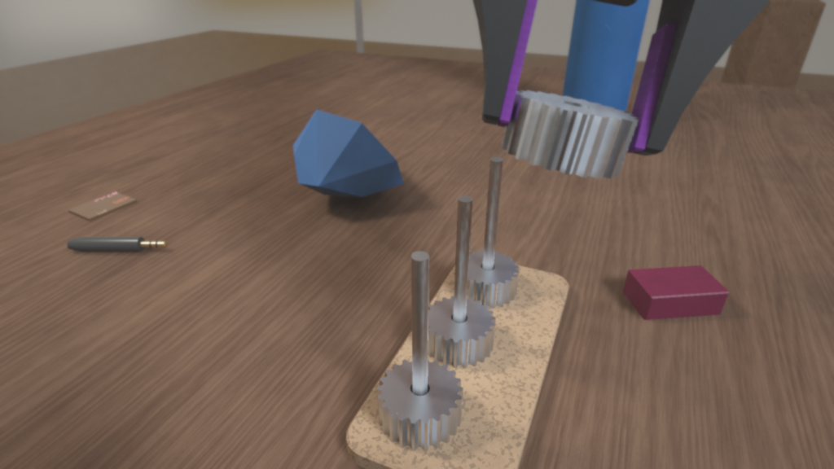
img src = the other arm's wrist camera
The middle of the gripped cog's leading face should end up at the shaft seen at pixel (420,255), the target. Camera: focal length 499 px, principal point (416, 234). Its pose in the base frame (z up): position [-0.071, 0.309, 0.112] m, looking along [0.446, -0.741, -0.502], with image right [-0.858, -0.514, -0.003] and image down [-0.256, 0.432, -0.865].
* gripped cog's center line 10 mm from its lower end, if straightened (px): (565, 118)
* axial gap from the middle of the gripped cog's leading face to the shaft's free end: 30.6 mm

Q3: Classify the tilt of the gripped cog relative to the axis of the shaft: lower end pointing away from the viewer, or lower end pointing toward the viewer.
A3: toward

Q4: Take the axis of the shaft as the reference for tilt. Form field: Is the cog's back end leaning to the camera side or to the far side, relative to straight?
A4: The back end leans 7° to the far side.
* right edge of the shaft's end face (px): (429, 256)

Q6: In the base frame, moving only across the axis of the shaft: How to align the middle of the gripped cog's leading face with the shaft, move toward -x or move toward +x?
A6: +x

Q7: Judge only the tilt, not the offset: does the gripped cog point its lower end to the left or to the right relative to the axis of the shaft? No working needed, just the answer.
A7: left

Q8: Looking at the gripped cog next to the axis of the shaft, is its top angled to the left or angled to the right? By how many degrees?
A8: right, 9 degrees

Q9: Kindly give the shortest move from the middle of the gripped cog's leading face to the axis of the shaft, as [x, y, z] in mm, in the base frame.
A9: [31.2, 14.3, 0.0]

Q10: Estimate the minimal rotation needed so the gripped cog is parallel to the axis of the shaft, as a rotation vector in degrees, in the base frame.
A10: [-10, 6, 0]
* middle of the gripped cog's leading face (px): (559, 158)
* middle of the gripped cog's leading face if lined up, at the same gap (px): (420, 153)

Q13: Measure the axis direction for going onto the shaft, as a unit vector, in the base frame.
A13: [0.00, 0.00, -1.00]
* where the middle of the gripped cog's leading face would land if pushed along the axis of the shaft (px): (543, 263)

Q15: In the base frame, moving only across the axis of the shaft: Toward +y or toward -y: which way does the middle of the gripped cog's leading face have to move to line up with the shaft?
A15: +y

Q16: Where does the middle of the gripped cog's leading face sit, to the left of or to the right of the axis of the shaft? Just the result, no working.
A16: right

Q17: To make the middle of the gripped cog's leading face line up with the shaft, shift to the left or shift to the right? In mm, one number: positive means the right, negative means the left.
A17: -34.3
